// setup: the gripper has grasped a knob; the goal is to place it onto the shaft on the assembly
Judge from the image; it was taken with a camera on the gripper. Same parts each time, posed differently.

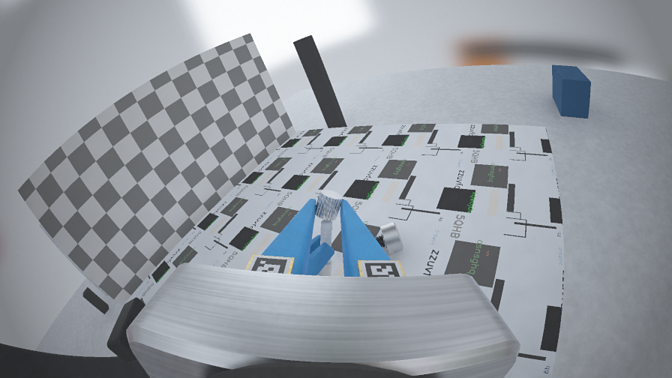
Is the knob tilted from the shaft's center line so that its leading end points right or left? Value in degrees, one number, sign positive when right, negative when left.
-15

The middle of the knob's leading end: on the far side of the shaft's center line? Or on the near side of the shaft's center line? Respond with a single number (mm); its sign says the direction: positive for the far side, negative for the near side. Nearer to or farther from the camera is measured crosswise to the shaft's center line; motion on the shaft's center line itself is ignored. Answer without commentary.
1

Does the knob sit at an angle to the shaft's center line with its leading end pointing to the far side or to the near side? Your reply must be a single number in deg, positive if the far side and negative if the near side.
1

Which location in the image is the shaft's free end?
(326, 220)

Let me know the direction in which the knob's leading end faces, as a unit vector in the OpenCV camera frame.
[-0.30, 0.91, 0.29]

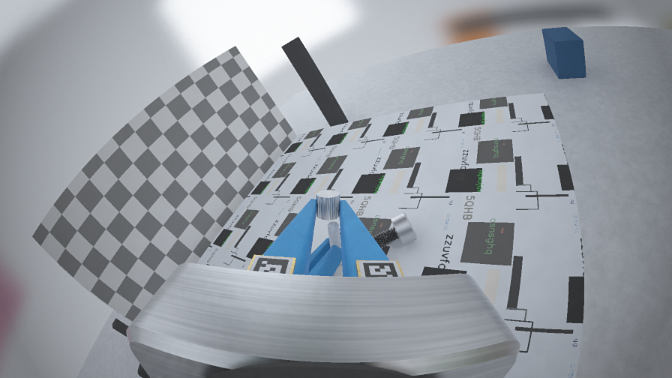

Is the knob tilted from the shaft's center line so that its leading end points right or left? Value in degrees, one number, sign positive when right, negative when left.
-6

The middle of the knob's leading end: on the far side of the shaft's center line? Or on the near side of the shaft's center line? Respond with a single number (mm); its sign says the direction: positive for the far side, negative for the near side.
2

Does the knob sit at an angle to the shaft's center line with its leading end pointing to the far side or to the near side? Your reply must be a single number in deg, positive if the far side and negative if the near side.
1

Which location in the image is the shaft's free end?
(332, 223)

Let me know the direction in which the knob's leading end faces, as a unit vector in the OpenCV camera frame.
[0.00, 0.95, 0.31]

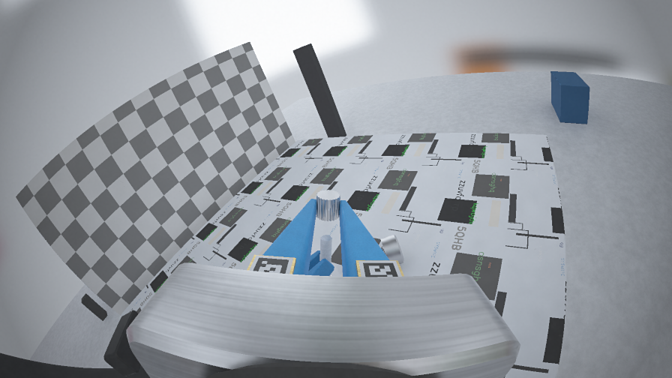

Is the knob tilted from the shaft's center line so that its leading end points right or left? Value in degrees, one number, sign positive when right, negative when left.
1

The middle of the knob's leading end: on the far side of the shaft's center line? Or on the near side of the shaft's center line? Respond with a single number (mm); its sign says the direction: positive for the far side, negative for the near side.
10

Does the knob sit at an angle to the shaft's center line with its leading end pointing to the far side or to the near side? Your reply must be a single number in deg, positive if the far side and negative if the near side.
9

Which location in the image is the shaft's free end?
(326, 236)

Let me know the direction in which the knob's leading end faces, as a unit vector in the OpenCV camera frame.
[-0.04, 0.91, 0.41]

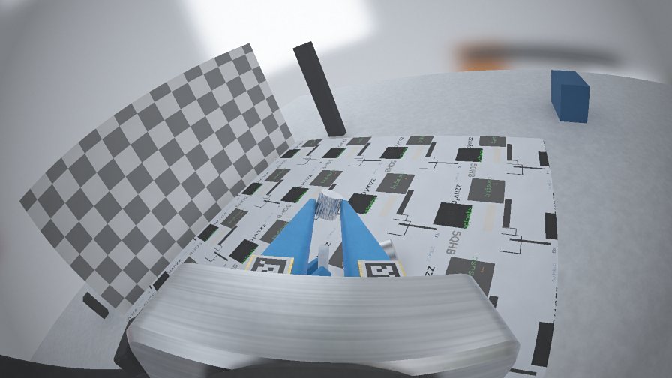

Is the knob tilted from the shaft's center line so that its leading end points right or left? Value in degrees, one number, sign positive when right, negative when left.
-16

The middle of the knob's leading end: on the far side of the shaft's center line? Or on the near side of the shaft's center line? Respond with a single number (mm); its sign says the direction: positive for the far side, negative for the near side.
2

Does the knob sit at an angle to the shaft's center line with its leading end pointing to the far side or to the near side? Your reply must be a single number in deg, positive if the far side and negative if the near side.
1

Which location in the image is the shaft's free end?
(323, 245)

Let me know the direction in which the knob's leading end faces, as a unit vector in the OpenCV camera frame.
[-0.32, 0.91, 0.28]

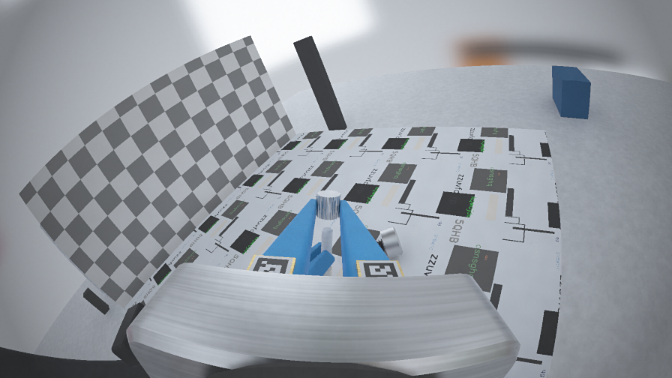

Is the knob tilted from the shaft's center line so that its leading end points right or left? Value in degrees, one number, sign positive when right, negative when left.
0

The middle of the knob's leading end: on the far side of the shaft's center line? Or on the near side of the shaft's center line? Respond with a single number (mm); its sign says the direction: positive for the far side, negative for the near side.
0

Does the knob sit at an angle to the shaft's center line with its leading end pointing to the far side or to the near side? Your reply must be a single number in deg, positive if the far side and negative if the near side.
0

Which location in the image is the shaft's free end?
(327, 229)

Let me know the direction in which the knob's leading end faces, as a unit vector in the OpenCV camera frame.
[-0.05, 0.95, 0.30]

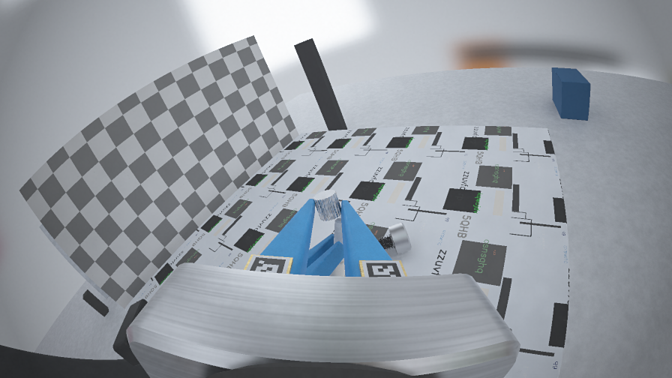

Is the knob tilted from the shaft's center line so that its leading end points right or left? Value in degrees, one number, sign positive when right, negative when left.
20

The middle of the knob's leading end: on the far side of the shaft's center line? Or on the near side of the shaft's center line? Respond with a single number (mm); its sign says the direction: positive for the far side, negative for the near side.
0

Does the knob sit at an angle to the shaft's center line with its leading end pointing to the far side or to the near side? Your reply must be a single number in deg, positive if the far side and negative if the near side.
4

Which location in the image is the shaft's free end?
(340, 219)

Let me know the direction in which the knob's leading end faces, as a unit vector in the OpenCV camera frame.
[0.29, 0.90, 0.33]

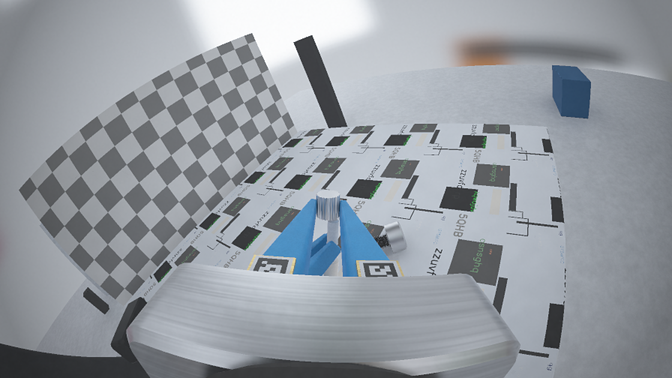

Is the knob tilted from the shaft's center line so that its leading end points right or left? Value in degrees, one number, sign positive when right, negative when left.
2

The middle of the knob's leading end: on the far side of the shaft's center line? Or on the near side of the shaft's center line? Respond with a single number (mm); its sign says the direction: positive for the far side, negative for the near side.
0

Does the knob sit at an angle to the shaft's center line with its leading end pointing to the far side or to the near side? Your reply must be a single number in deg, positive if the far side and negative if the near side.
2

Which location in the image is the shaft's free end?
(333, 219)

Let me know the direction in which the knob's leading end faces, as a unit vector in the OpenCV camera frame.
[-0.01, 0.94, 0.33]

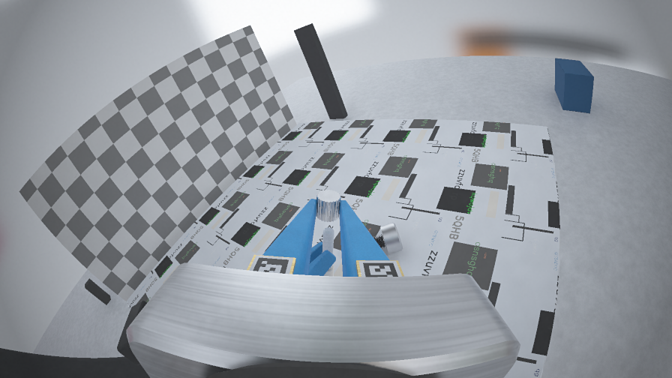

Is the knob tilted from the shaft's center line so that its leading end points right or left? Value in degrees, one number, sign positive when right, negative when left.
-1

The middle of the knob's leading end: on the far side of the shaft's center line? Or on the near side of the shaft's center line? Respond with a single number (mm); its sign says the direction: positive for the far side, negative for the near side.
1

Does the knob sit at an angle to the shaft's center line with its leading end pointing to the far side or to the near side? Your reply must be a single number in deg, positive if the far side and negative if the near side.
10

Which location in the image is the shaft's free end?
(328, 229)

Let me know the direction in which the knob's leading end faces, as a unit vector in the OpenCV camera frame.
[-0.07, 0.87, 0.49]
